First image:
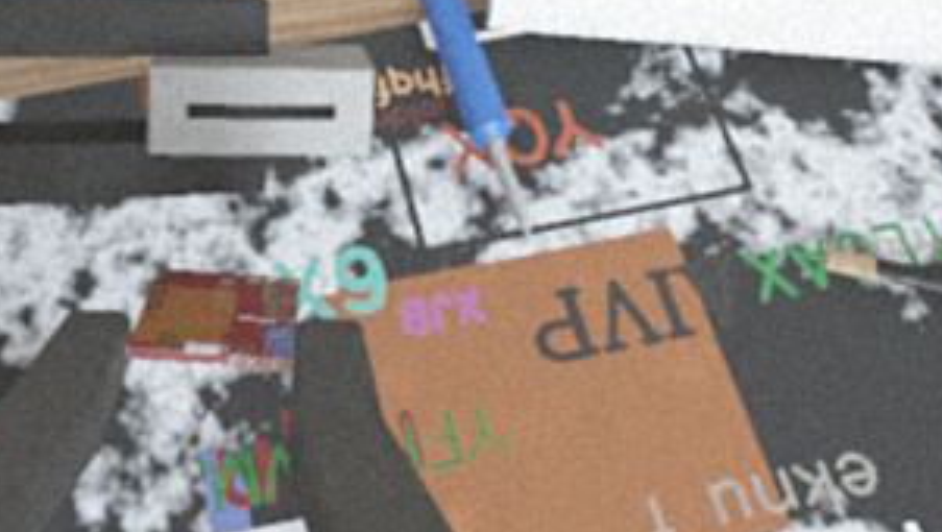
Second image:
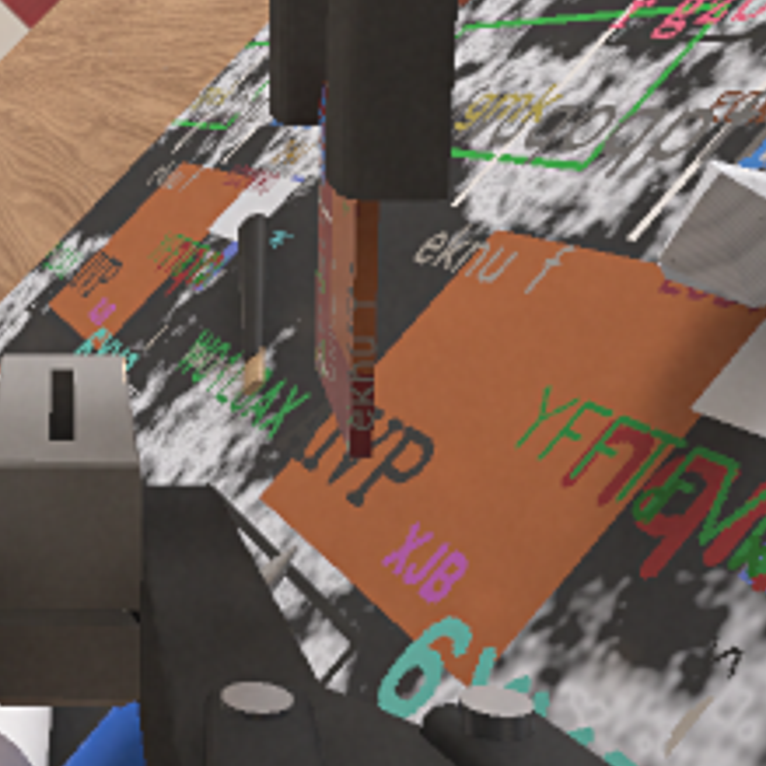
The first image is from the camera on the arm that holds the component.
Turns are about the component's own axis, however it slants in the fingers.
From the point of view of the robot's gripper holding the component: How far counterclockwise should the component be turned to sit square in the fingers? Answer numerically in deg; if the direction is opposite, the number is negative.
3
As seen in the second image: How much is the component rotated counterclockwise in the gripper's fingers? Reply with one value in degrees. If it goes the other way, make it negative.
-3
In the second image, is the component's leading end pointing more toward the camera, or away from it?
away
